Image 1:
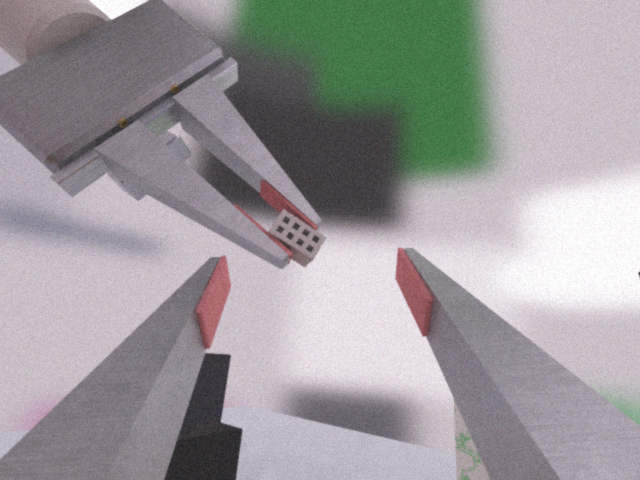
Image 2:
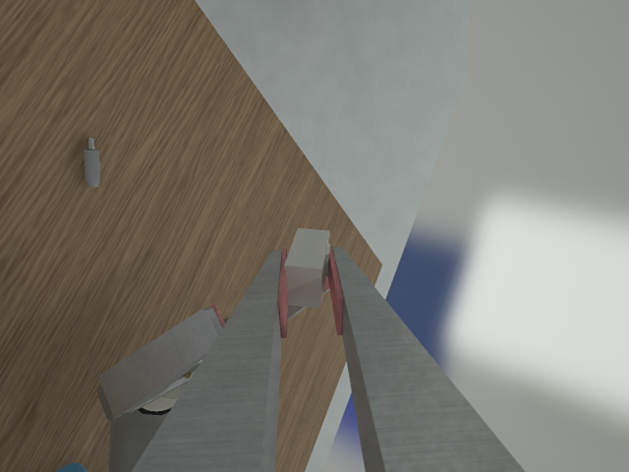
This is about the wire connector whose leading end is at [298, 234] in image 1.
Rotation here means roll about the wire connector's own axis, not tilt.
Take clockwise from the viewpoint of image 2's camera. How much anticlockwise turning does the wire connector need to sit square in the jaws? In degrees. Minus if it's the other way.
11

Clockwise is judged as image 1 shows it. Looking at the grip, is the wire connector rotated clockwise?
no

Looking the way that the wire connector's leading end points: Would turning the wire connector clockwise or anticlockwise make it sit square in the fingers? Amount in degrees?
anticlockwise, 11°

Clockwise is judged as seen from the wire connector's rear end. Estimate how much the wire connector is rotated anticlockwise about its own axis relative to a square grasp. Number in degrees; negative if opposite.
-11
